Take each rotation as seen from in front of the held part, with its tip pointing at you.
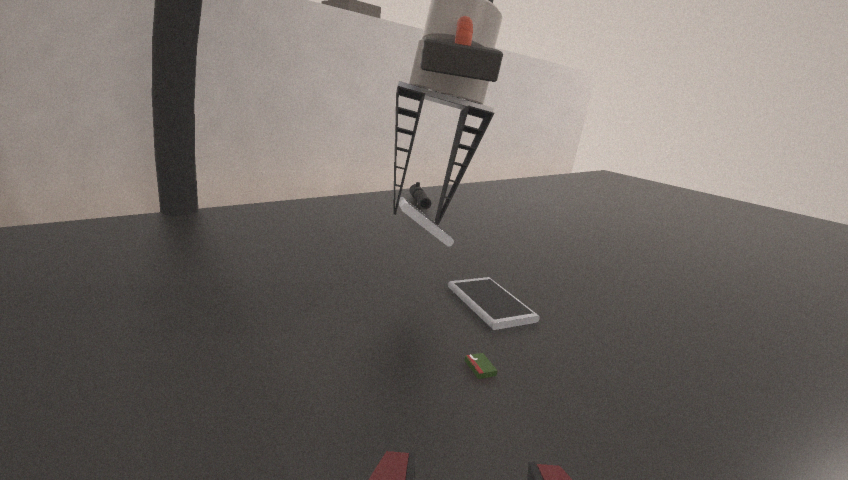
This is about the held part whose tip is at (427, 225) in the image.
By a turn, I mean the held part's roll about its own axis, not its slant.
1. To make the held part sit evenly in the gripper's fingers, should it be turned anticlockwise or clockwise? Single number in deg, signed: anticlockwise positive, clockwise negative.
+24
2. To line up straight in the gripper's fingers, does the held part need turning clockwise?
No
